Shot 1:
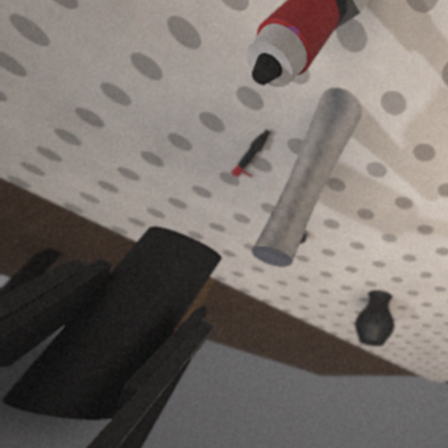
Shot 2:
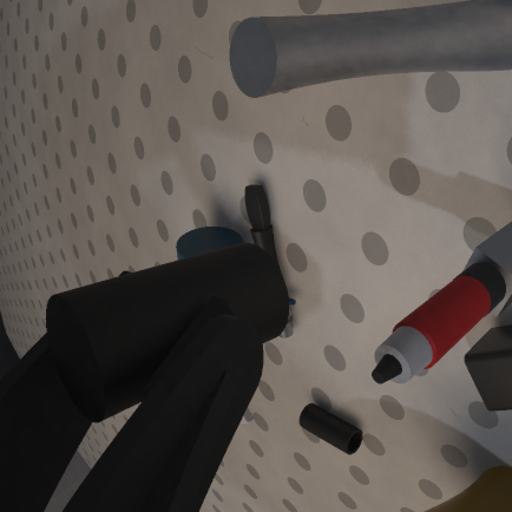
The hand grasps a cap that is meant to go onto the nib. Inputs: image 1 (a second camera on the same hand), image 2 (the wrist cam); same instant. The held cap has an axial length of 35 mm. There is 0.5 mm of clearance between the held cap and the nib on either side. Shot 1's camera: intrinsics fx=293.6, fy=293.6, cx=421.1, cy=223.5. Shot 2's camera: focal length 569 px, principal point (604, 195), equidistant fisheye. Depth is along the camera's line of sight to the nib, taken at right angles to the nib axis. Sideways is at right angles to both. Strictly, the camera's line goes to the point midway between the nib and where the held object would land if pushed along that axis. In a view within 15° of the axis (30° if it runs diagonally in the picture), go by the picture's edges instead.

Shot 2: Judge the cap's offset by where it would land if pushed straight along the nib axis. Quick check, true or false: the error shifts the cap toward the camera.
True
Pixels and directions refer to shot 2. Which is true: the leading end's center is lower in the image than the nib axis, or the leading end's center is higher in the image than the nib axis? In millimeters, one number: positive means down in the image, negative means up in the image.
-26
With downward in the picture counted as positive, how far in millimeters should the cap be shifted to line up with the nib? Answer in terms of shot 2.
+26 mm
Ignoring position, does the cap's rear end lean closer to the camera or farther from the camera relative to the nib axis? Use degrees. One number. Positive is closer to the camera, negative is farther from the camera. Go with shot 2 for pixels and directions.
10
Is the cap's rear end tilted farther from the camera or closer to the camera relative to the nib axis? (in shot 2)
Closer
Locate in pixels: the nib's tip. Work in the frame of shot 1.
(259, 77)
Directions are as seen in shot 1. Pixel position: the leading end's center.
(187, 243)
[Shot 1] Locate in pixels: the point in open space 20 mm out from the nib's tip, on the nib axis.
(212, 132)
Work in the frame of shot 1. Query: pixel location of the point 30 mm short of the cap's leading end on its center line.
(86, 378)
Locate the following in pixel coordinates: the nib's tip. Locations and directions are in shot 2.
(377, 377)
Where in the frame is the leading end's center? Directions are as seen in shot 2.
(255, 291)
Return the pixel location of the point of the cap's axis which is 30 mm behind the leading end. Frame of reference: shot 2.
(102, 348)
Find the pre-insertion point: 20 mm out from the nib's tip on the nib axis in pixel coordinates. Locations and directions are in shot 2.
(319, 428)
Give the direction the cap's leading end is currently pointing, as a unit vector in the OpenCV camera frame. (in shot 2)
[0.21, -0.12, 0.97]
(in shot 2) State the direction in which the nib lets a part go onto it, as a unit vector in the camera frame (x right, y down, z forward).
[0.30, -0.28, 0.91]
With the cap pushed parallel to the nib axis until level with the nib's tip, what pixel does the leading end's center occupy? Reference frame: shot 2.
(358, 235)
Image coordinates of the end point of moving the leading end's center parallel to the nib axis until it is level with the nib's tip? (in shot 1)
(239, 168)
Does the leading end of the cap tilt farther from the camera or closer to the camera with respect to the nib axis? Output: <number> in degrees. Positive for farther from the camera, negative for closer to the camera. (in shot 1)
-11
